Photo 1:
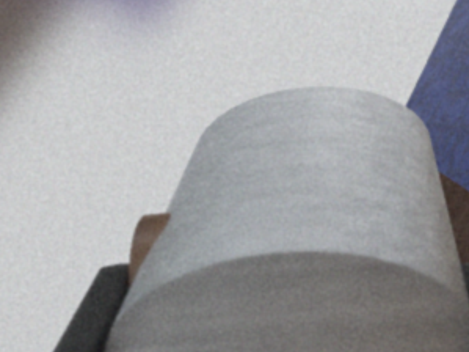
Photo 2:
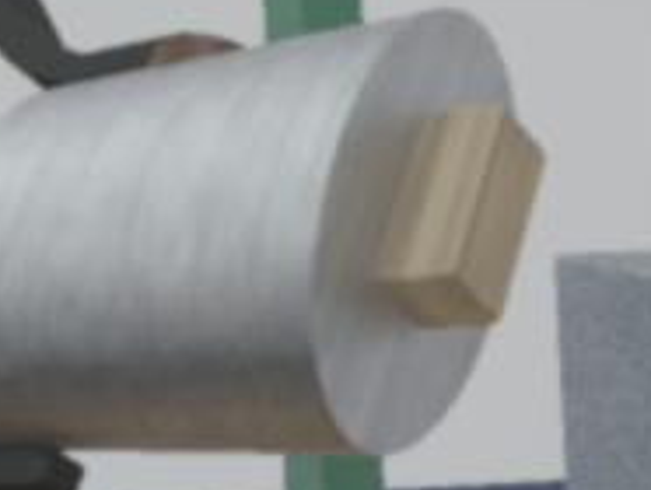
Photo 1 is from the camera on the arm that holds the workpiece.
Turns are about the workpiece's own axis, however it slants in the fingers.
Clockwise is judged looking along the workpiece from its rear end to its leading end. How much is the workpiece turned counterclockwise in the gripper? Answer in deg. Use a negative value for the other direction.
4.4
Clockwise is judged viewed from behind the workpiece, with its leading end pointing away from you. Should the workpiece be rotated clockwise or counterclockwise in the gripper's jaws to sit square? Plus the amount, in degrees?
Clockwise, 4.4°
